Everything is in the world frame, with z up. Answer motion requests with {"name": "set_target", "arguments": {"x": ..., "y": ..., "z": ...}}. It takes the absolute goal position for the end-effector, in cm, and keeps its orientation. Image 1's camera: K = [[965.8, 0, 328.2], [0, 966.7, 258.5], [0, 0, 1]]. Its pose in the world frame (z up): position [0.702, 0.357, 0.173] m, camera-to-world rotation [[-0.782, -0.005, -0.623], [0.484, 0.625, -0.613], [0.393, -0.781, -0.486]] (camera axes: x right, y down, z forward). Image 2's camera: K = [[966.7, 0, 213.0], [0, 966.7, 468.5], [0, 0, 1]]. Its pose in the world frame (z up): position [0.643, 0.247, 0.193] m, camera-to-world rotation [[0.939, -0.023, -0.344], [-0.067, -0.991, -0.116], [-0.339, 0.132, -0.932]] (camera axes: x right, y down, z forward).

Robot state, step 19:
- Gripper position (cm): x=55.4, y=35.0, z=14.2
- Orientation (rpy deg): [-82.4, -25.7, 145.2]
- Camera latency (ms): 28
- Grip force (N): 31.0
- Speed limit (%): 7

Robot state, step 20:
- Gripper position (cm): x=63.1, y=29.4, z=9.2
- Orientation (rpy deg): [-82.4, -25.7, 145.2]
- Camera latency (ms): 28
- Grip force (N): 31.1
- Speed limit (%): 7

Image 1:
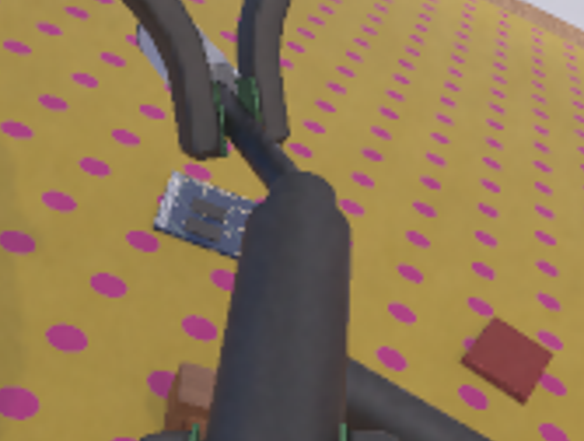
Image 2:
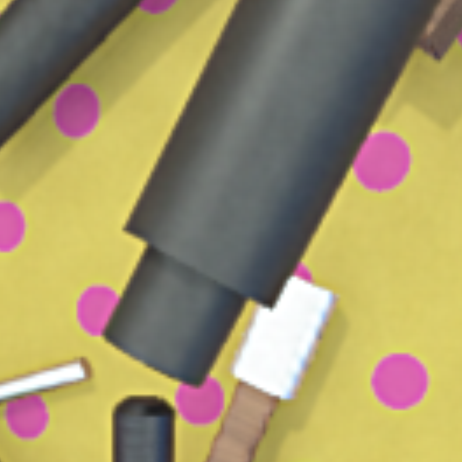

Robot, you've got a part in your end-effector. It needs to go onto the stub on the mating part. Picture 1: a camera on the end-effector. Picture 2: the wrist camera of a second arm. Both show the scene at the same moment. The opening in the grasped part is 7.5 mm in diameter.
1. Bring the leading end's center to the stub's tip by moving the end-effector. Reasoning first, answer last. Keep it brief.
Now at x=63.1, y=29.4, z=9.2
Move by x=-0.2, y=-0.4, z=-0.2
x: 63.1 - 0.2 = 62.9
y: 29.4 - 0.4 = 29.0
z: 9.2 - 0.2 = 9.0
=> {"name": "set_target", "arguments": {"x": 62.9, "y": 29.0, "z": 9.0}}
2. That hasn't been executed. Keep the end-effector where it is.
{"name": "set_target", "arguments": {"x": 63.1, "y": 29.4, "z": 9.2}}
